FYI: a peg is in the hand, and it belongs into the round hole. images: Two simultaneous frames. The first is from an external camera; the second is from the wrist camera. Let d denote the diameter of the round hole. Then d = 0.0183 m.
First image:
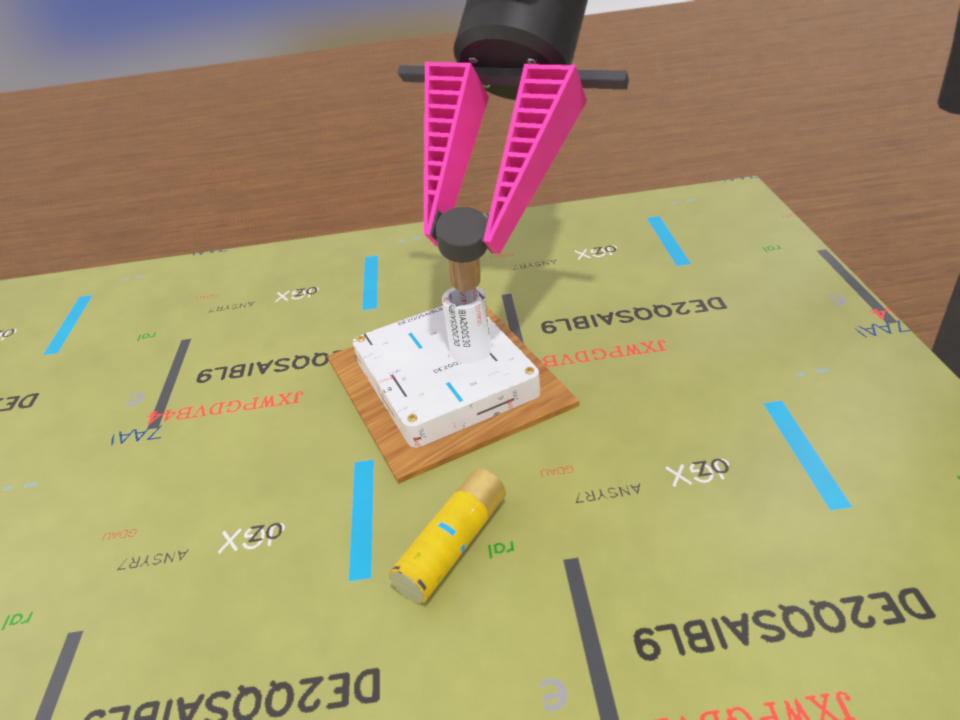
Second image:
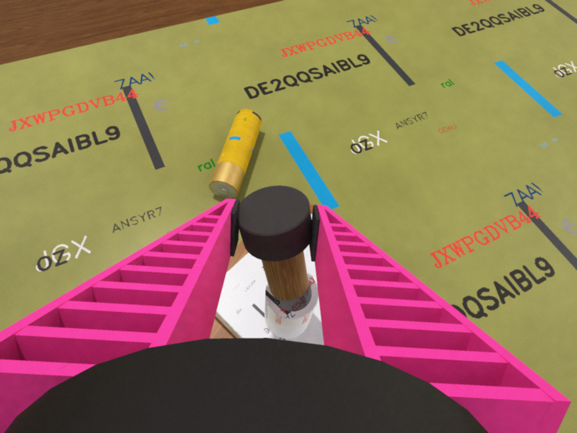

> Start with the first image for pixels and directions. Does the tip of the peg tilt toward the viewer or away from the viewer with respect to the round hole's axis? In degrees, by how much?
away, 21°

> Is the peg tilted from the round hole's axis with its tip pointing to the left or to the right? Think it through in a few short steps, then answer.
Tip at (465, 279)
30 mm back along its center line: (463, 244)
If it were straight, that would be at (459, 232)
The difference has a component of 2.5 px to the right
At about 1.86 px/mm, that's 2.5 / 1.86 = 1.3 mm
Its rear end leans asin(1.3 / 30) = 2° that way, so its tip points to the left
So: left
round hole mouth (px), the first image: (463, 296)
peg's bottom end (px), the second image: (288, 283)
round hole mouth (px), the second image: (292, 292)
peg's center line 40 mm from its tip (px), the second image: (274, 217)
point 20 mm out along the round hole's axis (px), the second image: (295, 276)
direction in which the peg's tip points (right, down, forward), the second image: [0.13, 0.73, 0.67]
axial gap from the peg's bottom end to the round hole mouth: 11.7 mm
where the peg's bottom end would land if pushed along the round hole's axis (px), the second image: (287, 292)
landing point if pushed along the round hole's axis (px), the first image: (467, 296)
